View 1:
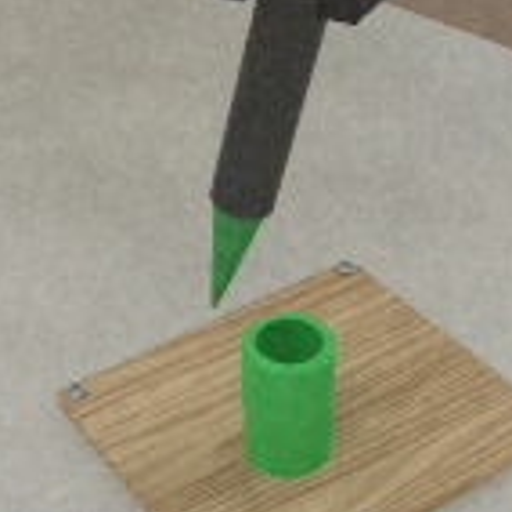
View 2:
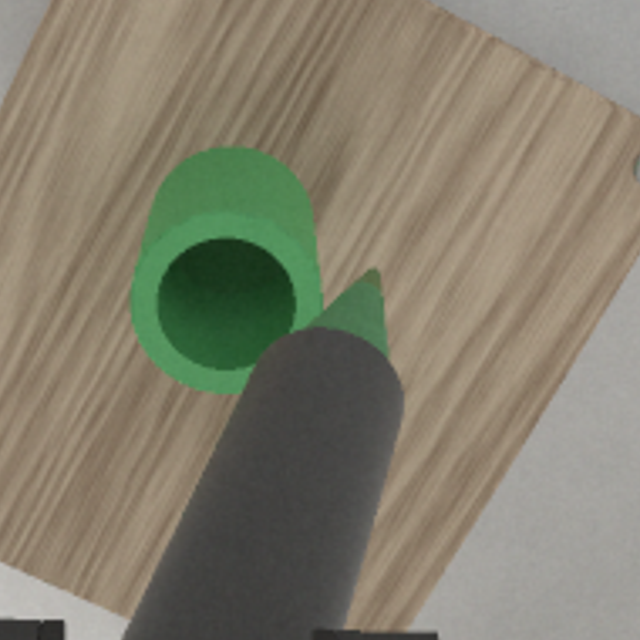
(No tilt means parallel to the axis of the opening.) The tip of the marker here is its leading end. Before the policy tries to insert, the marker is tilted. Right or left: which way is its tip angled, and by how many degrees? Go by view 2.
Right, 12 degrees

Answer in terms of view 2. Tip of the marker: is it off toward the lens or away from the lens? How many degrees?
Toward the lens, 5°

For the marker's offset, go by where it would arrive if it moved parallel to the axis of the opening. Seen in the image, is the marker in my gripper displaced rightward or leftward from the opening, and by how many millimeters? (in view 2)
Rightward, 18.4 mm

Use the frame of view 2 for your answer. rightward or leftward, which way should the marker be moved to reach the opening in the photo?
leftward

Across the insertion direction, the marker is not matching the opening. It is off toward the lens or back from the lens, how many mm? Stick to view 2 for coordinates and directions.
Toward the lens, 5.9 mm.
